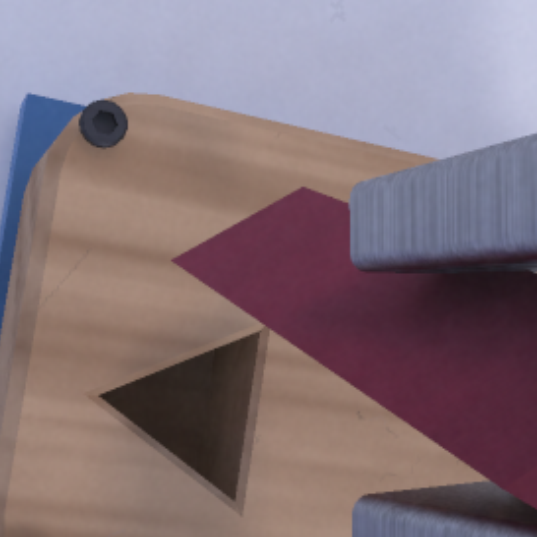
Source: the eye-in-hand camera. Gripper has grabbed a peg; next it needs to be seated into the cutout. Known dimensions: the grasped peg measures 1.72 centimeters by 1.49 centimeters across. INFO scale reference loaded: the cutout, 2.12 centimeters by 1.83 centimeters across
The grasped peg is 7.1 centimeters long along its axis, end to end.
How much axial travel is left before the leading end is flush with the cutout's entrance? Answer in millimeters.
Can't tell exactly when looking along the axis: roughly 5 to 21 mm. A side view would settle it.
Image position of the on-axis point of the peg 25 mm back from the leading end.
[344, 310]
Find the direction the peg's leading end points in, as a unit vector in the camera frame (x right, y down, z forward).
[-0.43, -0.23, 0.87]
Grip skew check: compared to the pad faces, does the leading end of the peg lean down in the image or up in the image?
up
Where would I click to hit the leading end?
[256, 260]
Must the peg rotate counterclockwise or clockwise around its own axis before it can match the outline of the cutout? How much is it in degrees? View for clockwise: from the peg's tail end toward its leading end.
10° clockwise
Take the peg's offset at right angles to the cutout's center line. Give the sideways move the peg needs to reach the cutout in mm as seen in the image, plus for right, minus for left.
-3 mm
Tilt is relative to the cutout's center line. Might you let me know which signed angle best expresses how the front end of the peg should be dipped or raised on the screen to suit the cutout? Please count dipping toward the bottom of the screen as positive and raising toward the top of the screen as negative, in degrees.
+15°
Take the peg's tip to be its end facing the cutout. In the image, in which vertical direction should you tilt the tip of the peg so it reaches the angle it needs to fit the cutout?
Down
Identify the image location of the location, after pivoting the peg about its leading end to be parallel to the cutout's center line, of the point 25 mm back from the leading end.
[330, 241]
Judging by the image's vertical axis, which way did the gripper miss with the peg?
Up
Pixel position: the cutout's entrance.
[201, 409]
